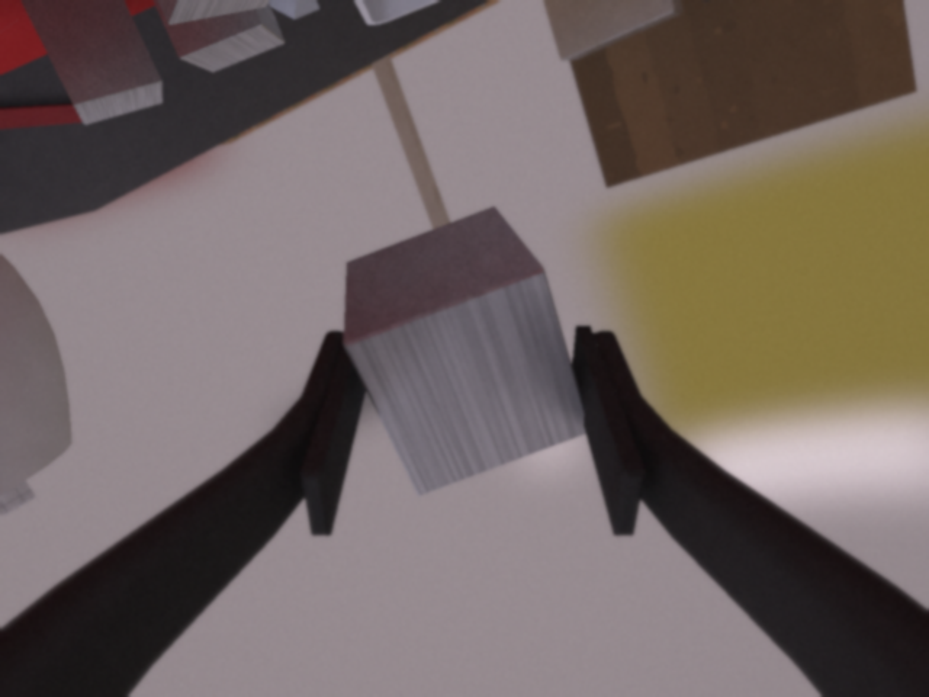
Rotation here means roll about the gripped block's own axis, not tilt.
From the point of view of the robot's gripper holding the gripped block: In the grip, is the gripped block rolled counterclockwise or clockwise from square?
counterclockwise
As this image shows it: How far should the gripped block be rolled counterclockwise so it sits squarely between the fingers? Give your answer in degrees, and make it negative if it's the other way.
-18.7
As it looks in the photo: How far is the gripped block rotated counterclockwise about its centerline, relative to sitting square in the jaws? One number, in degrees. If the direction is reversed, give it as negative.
18.7
